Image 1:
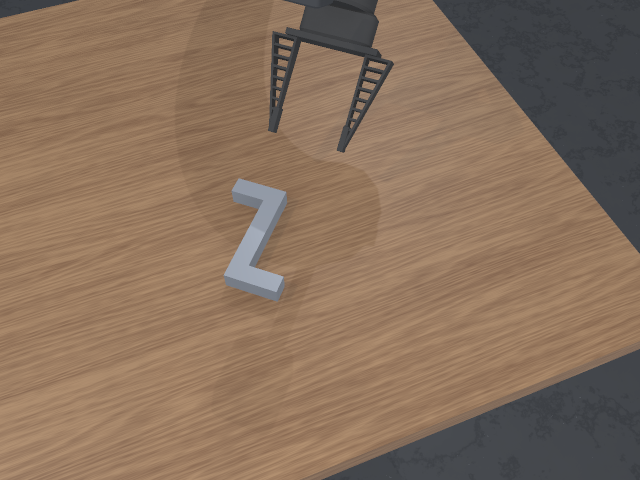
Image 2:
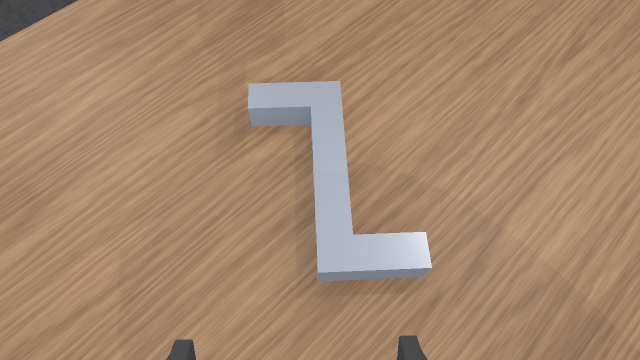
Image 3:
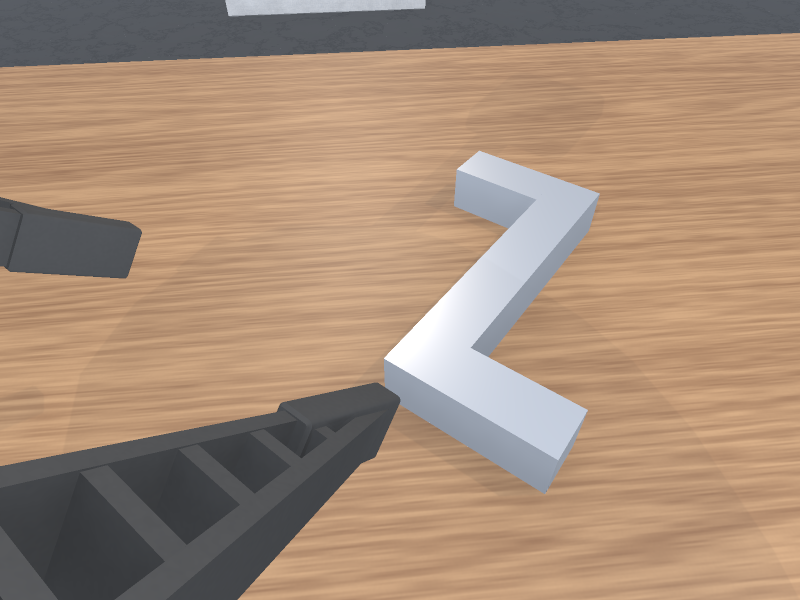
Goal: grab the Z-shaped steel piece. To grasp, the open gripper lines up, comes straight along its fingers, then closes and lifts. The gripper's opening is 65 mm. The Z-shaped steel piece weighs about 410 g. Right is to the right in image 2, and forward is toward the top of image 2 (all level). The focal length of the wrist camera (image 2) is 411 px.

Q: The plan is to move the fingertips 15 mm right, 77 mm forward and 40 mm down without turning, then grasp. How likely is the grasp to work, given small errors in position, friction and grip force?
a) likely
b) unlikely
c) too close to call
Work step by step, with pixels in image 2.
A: Open fingertips: (268, 188) and (400, 187)
Their height above the table: 17 mm
Way in: clear.
The fingers overlap it by 6 mm from their tips.
Width at the pads: 16 mm
Once gripped, the pads press on it head-on.
Weight: about 410 g
Center of mass: (329, 173)
The pads can hold that.
Answer: a
